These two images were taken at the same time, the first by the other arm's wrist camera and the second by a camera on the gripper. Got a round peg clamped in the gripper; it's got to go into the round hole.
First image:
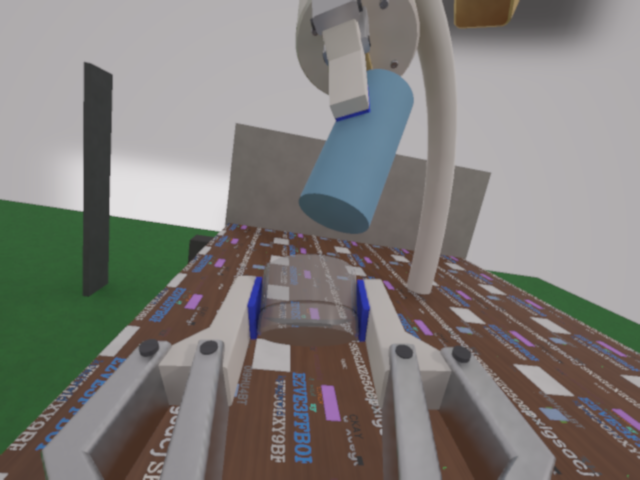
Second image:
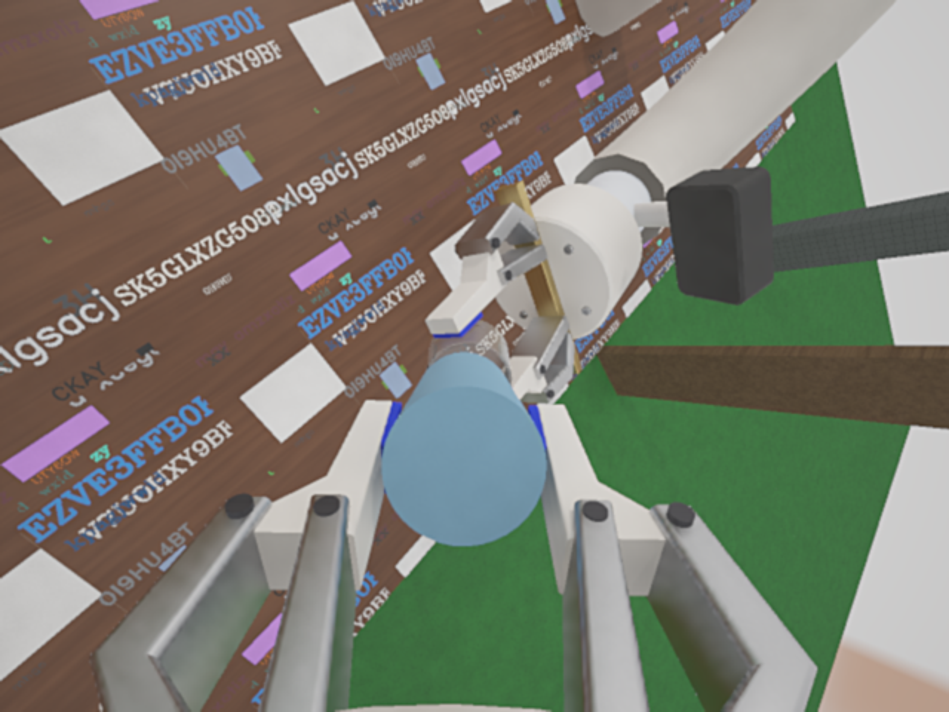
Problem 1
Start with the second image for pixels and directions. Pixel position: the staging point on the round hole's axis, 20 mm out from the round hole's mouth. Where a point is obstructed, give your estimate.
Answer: (468, 410)

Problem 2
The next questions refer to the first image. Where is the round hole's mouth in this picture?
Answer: (310, 273)

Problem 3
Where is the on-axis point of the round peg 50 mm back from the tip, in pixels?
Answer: (370, 125)

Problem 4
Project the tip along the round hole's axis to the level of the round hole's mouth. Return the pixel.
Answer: (333, 272)

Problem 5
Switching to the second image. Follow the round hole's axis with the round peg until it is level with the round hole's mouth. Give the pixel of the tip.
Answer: (464, 361)

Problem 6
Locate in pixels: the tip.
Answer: (463, 398)

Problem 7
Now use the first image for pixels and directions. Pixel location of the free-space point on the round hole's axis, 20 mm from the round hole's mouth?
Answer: (311, 229)

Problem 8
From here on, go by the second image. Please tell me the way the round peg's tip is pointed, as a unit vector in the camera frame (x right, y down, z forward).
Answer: [-0.02, -0.10, 0.99]

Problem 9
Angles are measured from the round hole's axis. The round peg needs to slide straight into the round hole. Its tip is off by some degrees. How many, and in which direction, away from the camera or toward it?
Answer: 22 degrees, away from the camera.

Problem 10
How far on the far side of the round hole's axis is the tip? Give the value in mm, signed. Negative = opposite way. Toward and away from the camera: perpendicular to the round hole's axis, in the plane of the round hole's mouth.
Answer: -9

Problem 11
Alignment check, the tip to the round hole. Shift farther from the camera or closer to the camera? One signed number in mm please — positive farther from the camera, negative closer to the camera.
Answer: +9

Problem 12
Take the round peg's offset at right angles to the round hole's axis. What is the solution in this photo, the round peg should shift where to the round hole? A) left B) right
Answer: B

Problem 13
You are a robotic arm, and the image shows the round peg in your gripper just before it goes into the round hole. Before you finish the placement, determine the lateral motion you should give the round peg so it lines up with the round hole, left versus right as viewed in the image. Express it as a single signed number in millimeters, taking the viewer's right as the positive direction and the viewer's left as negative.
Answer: +2 mm

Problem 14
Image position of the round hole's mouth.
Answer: (468, 381)

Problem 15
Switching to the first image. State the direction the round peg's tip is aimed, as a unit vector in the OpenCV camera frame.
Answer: [-0.36, 0.87, -0.33]

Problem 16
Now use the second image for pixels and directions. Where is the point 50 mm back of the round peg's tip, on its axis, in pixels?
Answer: (464, 440)

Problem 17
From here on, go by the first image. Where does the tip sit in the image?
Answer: (333, 215)

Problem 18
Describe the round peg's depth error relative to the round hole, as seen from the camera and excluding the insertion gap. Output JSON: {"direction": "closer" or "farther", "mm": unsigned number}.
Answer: {"direction": "closer", "mm": 2}
